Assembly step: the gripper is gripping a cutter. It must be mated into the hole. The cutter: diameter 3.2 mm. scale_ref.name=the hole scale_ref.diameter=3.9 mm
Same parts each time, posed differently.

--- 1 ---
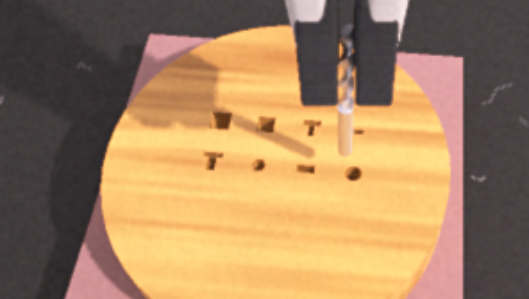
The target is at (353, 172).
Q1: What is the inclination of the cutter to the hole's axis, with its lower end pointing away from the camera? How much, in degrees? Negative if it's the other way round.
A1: 6
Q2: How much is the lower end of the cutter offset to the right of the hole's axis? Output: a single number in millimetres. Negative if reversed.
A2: -1.9
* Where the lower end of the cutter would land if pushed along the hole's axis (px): (345, 172)
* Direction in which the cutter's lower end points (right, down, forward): [-0.01, 0.49, 0.87]
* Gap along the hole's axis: 10.6 mm

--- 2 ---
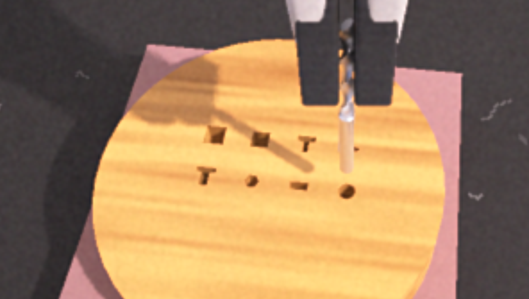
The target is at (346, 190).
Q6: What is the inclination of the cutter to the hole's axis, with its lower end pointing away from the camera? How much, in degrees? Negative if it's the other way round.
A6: 0
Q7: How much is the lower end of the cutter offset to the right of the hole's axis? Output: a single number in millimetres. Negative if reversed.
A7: 0.0
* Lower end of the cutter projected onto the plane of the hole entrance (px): (346, 190)
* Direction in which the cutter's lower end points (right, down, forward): [0.00, 0.59, 0.81]
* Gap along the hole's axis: 11.4 mm

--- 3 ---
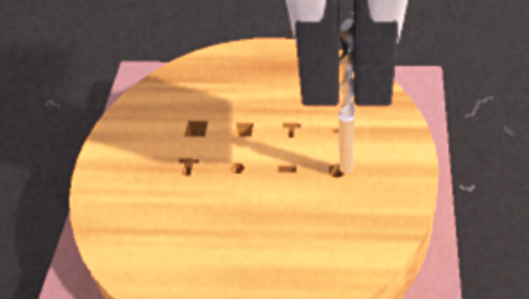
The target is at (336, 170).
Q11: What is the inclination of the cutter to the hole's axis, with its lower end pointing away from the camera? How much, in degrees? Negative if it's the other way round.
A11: 8
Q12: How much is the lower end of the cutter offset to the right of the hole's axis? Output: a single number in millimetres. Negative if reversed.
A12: 2.2
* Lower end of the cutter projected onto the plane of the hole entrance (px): (346, 175)
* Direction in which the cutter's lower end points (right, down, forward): [0.00, 0.59, 0.81]
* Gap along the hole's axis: 2.9 mm

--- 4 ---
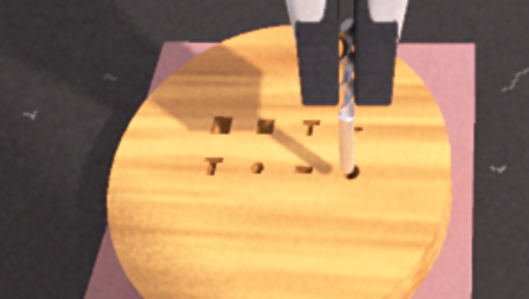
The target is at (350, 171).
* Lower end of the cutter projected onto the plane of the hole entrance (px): (351, 182)
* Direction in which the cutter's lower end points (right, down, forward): [0.00, 0.59, 0.81]
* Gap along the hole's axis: 7.5 mm

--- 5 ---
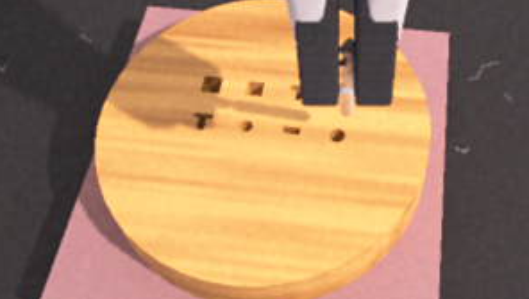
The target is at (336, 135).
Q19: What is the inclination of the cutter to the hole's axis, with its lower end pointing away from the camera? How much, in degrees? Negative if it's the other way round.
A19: 21
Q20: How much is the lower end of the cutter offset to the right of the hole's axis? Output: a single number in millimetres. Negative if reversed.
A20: 2.5
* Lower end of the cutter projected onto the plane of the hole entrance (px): (346, 140)
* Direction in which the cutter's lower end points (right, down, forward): [0.00, 0.27, 0.96]
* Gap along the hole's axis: 13.5 mm

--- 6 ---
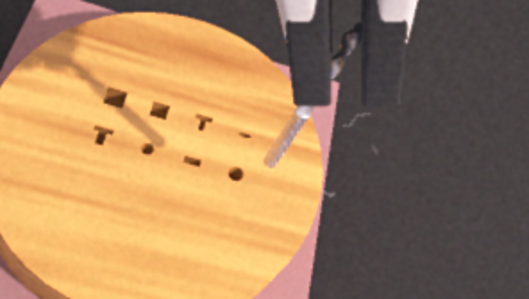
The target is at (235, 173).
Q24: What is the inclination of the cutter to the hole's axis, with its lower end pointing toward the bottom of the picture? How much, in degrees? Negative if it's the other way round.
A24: 2
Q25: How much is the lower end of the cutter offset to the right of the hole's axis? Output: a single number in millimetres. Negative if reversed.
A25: 1.7
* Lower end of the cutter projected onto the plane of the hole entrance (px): (239, 208)
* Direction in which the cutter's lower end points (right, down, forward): [-0.38, 0.55, 0.75]
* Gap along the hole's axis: 26.9 mm

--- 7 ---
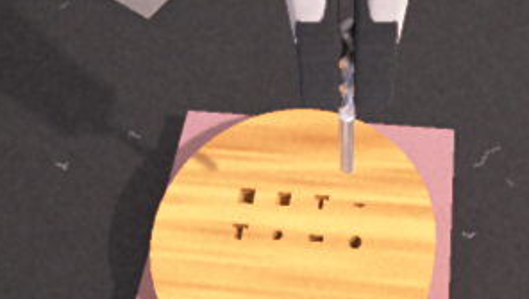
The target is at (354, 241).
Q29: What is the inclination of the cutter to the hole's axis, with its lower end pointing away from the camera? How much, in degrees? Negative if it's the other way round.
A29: -1
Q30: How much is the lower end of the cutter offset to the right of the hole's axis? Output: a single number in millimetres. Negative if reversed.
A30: 0.2
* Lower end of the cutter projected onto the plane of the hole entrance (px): (357, 254)
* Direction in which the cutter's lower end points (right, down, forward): [0.00, 0.59, 0.81]
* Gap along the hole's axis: 54.3 mm

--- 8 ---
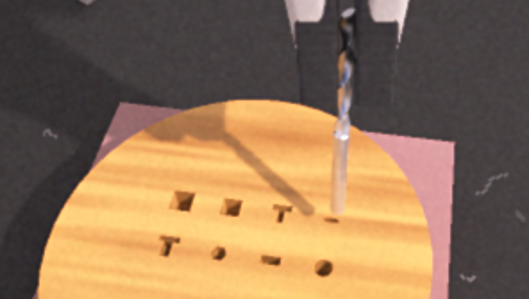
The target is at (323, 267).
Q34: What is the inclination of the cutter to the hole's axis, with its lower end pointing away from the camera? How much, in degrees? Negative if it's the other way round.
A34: -10
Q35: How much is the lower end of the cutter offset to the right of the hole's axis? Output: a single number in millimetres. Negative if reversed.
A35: 3.0
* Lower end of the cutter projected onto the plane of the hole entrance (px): (336, 228)
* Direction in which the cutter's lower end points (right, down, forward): [-0.05, 0.79, 0.62]
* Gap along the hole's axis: 8.0 mm
